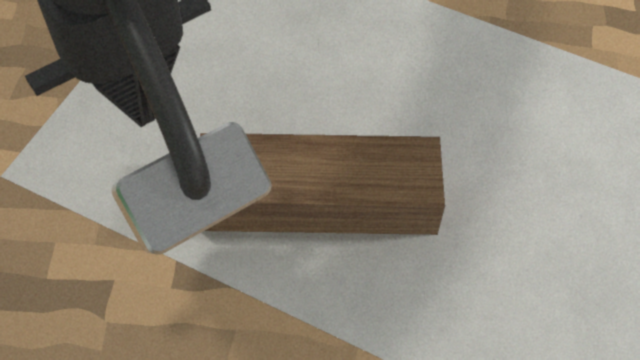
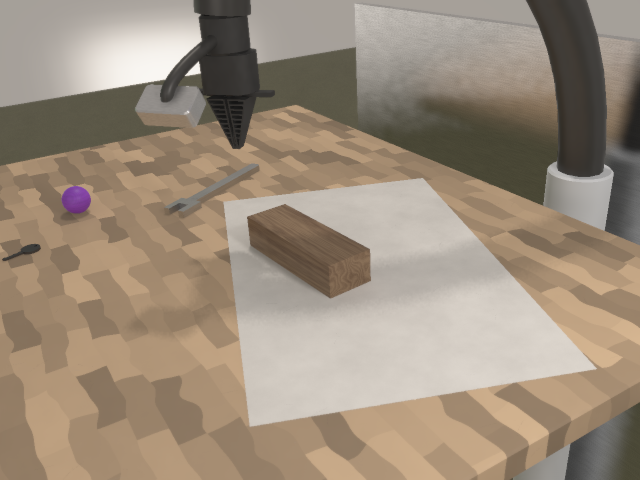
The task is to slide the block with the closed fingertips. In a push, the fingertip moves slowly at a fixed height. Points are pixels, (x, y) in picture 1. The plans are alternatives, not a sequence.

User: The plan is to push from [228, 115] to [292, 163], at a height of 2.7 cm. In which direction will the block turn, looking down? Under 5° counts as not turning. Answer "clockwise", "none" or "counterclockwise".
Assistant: counterclockwise

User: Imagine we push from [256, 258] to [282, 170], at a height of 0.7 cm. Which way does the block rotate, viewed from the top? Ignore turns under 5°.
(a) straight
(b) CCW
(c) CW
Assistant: c

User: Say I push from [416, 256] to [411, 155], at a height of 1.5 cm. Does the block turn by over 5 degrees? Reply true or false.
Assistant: true
